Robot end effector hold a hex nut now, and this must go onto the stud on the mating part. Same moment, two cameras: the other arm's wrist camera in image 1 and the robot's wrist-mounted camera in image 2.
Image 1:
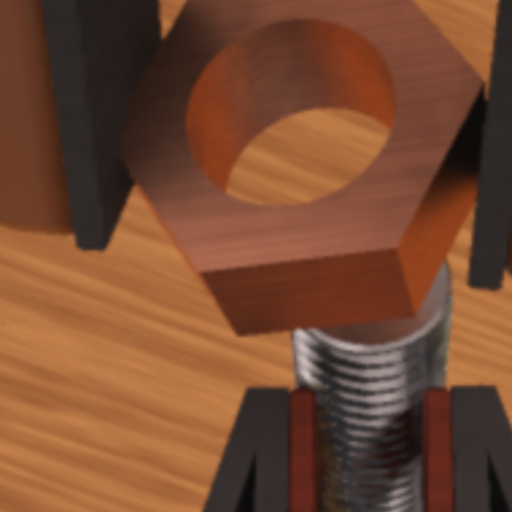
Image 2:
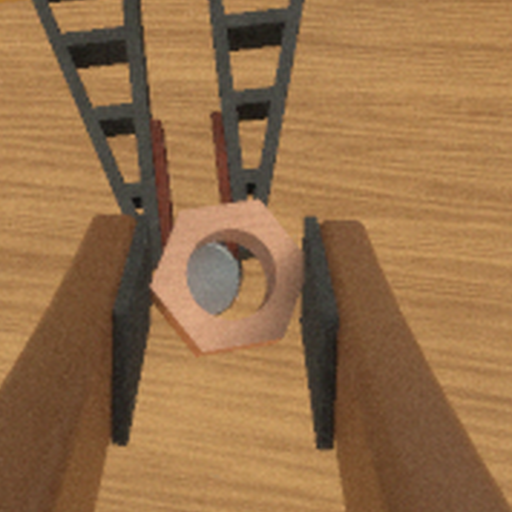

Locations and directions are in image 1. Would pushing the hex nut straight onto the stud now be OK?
No. Swing the hex nut's tail end 7.5 degrees right and 8.6 degrees to the far side, pivoting on its leading end. Shift the hex nut 3.2 mm right and 0.6 mm to the near side. Then guide it straight on.
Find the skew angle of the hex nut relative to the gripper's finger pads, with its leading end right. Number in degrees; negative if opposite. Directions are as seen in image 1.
6.2
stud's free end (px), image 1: (368, 279)
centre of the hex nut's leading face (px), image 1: (318, 192)
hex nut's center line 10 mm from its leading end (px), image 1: (289, 111)
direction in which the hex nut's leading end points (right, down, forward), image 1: [0.25, 0.35, 0.90]
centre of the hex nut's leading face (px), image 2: (223, 283)
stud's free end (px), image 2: (202, 280)
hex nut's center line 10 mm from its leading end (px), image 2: (231, 274)
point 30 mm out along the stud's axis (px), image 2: (198, 288)
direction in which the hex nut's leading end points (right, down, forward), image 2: [-0.13, 0.30, 0.94]
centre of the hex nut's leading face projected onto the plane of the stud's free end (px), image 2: (223, 281)
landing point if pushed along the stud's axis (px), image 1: (323, 273)
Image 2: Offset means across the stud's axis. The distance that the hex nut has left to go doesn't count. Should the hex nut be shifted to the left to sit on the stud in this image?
Yes
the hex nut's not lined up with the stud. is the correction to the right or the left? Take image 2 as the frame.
to the left
